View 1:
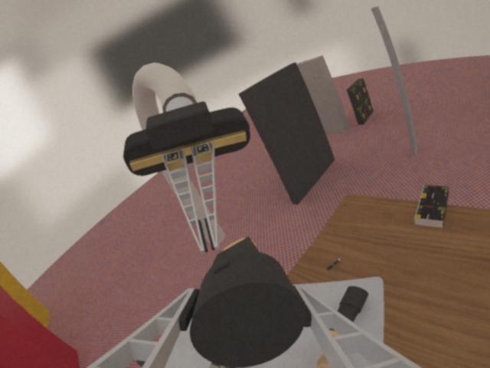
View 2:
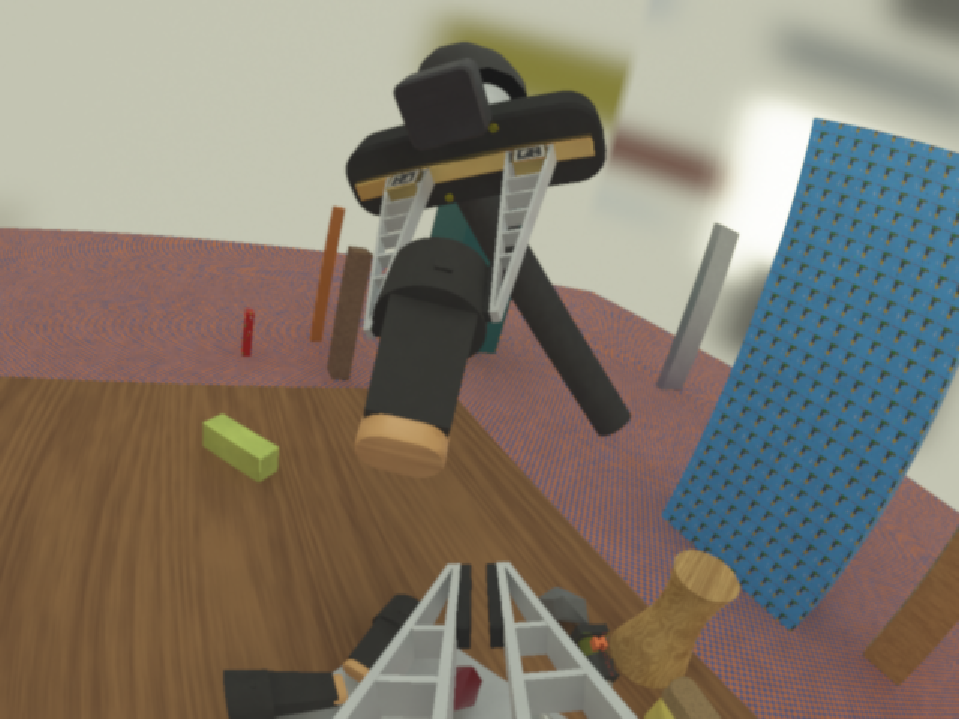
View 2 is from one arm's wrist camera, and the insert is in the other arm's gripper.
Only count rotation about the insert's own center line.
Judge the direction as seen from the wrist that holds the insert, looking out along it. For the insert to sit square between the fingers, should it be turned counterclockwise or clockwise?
Clockwise

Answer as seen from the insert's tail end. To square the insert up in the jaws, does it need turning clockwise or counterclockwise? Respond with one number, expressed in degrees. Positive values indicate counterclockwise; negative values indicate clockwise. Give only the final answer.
-29

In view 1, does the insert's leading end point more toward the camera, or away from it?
Away
